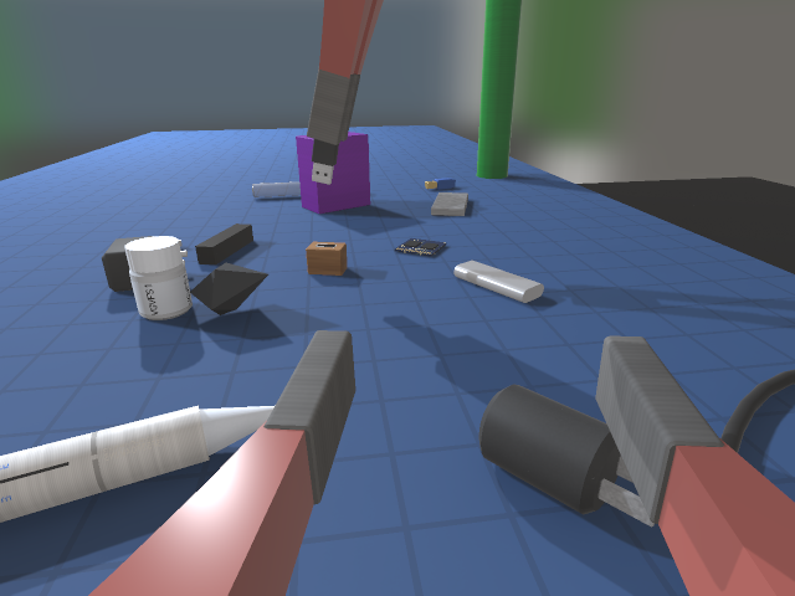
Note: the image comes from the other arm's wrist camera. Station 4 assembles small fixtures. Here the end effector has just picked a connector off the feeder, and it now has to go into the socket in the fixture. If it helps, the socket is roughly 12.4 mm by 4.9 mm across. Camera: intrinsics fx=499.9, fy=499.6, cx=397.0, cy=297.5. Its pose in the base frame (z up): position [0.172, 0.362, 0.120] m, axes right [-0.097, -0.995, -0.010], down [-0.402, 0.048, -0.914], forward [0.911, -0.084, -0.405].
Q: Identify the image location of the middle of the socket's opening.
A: (326, 245)
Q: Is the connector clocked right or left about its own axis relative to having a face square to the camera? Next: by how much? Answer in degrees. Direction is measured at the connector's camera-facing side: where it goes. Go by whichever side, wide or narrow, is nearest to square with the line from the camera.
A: Hard to tell from this view: probably between 27.0 deg left and 4.0 deg right. I'd look again from closer, or from another side.
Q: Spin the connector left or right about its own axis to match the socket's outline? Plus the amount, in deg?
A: Unclear from this view: somewhere between 7.0 deg left and 24.0 deg right. A closer look or another angle would help.
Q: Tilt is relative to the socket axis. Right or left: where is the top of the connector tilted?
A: right
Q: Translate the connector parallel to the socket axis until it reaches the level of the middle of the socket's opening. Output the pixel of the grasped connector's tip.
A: (325, 245)
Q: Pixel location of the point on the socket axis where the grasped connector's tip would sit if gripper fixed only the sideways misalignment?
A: (321, 182)
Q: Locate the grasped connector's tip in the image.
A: (321, 182)
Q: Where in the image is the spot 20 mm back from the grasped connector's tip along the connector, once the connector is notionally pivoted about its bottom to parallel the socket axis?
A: (319, 149)
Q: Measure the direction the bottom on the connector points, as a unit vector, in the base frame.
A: [0.04, 0.20, -0.98]
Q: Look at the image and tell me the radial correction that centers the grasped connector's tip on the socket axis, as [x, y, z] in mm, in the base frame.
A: [-0.7, -0.2, 0.0]
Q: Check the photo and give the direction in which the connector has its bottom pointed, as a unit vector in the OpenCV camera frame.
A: [-0.19, 0.89, 0.41]
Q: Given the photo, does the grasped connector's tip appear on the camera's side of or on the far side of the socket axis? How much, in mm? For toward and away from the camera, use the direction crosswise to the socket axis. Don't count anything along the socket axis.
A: Unclear from this view: somewhere between 6.0 mm to the camera's side and 6.0 mm to the far side. A closer look or another angle would help.
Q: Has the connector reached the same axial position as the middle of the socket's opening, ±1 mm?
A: no
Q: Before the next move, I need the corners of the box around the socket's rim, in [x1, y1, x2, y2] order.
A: [316, 244, 336, 247]
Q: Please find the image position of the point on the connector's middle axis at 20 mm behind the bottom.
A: (325, 150)
